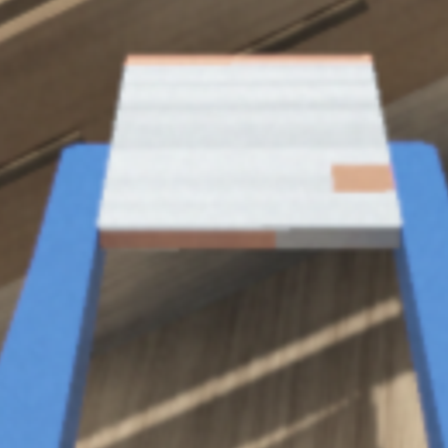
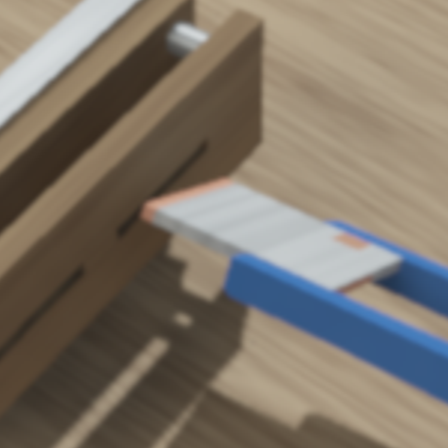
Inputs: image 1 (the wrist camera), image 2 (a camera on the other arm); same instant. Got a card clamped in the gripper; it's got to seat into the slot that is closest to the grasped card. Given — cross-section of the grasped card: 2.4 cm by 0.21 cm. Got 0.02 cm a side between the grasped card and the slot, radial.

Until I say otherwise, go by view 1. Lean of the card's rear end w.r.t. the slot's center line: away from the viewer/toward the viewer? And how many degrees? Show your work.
Leading end at (248, 65)
30 mm back along its center line: (249, 224)
If it were straight, that would be at (249, 224)
The difference has a component of 0.0 px toward the viewer
At about 11.15 px/mm, that's 0.0 / 11.15 = 0.0 mm
Its rear end leans asin(0.0 / 30) = 0° that way
Answer: 0°
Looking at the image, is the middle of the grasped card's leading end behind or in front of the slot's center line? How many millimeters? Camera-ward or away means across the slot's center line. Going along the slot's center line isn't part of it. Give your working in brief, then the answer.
View 1: leading end at (248, 65), slot at (258, 51)
View 2: leading end at (184, 197), slot at (163, 188)
Let g be the gap along the axis, d the offset away from view 1's camera, and s the offset to the right in view 1
s ≈ -1.0 mm
In view 1 it looks 1.4 mm out along the axis: 0.41 g + 0.91 d + 0.01 s = 1.4
In view 2 it looks 3.4 mm out along the axis: 0.9 g + 0.16 d + 0.41 s = 3.4
Solving: g = 4.3 mm, d = -0.4 mm
Answer: In front, 0.4 mm
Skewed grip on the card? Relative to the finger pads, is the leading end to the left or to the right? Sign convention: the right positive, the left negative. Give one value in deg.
0
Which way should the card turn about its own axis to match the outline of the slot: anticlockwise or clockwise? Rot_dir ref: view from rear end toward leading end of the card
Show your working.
Across its leading end, its midline runs from (127, 66) to (369, 64)
Matched to the slot, that would run from (142, 116) to (356, 13)
So it's rolled about 27° clockwise
Answer: Anticlockwise
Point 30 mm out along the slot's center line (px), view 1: (261, 202)
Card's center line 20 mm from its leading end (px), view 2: (296, 248)
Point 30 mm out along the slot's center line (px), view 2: (331, 264)
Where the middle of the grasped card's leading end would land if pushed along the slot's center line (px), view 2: (160, 186)
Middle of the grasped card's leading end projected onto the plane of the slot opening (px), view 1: (248, 47)
